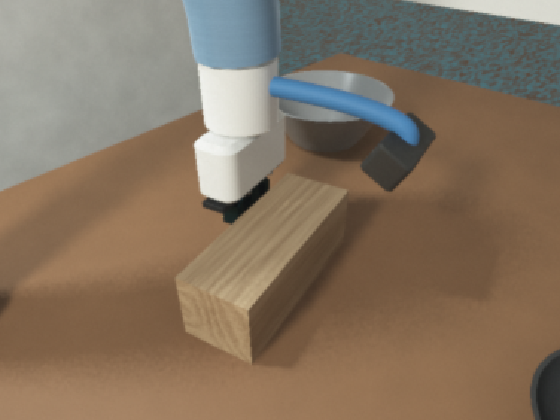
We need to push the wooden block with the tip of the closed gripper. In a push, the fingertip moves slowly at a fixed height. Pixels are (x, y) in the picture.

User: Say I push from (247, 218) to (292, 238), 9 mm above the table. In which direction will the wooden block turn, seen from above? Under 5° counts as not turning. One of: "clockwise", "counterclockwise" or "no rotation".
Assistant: clockwise
